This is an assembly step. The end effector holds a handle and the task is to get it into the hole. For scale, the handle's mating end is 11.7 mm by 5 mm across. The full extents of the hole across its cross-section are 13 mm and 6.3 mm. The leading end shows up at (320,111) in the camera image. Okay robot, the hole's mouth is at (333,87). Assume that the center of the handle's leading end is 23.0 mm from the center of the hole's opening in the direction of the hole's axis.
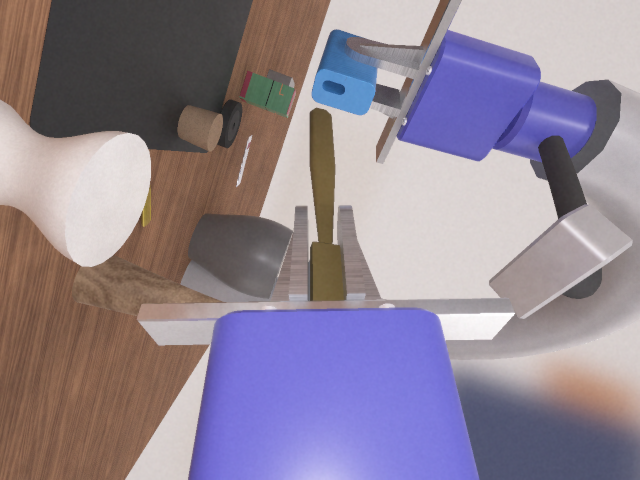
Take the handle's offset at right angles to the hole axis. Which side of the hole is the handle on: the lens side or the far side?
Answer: the far side
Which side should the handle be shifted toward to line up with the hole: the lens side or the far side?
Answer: the lens side
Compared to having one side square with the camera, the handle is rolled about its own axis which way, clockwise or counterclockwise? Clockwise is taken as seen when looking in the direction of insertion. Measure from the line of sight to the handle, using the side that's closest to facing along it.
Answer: Clockwise
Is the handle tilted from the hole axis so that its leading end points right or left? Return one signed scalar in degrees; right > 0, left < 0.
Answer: -10
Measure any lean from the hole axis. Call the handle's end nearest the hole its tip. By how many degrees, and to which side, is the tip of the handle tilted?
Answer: 10° to the left
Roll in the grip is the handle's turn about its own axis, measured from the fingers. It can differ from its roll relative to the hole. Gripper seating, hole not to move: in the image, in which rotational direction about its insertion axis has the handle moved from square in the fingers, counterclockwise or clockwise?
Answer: Clockwise
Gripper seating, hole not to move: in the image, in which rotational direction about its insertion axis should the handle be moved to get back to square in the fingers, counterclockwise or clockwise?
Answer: Counterclockwise
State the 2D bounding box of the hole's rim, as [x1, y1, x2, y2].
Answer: [322, 80, 345, 94]
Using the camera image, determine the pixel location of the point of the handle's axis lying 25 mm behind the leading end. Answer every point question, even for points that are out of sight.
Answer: (321,141)
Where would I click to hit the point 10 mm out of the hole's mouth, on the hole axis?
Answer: (331,96)
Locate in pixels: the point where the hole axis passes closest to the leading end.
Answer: (328,109)
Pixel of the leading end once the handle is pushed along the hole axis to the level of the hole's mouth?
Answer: (326,89)
